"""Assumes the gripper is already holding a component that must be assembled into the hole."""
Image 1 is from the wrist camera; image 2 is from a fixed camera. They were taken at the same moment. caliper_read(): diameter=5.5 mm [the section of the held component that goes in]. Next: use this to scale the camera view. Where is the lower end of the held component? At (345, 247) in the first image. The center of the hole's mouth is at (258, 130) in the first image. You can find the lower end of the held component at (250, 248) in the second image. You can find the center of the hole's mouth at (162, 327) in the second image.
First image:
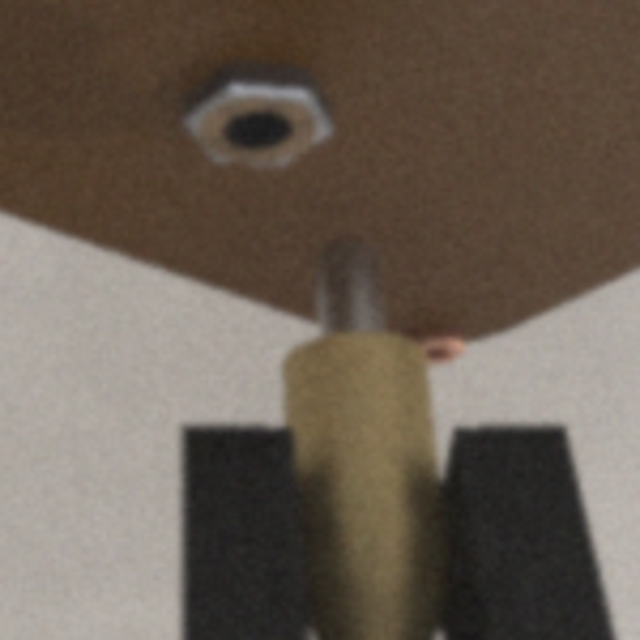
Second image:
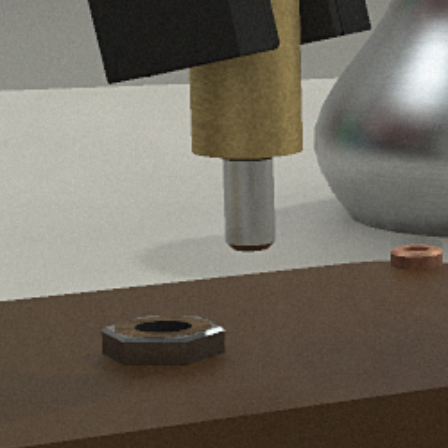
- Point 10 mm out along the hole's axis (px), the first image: (262, 230)
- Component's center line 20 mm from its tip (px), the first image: (362, 466)
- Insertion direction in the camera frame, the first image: [0.00, -0.83, 0.56]
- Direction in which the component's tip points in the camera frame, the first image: [0.00, -0.83, 0.56]
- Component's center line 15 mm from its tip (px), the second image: (246, 114)
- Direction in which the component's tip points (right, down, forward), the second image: [-0.01, 0.98, 0.19]
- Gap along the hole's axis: 7.9 mm
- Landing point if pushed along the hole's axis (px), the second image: (252, 317)
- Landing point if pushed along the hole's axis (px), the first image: (339, 171)
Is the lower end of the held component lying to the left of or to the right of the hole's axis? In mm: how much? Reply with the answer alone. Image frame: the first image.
7.0 mm right
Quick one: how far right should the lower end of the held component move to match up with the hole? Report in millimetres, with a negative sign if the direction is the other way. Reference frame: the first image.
-7.0
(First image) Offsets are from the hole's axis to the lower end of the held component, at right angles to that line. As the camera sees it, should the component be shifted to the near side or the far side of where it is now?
the near side
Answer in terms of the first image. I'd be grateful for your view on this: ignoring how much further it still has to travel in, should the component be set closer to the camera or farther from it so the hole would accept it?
closer
